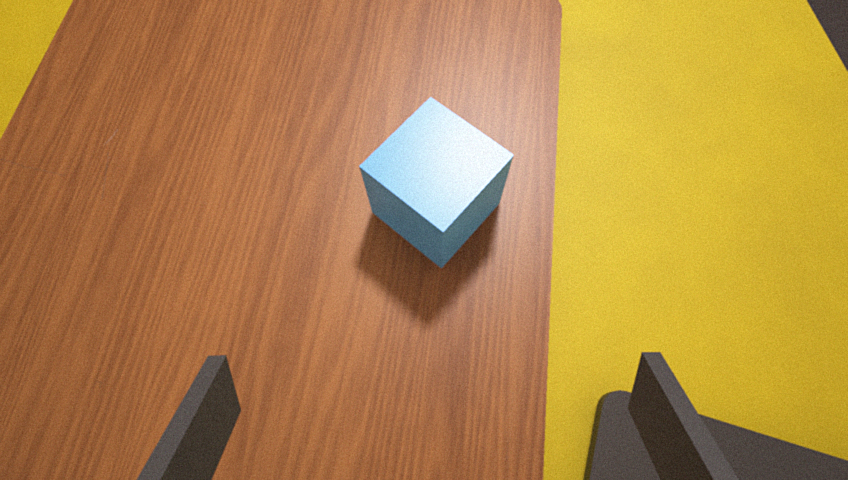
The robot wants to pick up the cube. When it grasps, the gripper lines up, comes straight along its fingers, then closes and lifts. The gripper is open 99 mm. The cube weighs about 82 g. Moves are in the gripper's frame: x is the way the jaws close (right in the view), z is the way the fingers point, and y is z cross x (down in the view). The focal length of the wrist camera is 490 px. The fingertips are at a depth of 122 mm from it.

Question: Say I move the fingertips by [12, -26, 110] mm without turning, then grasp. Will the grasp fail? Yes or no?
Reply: No
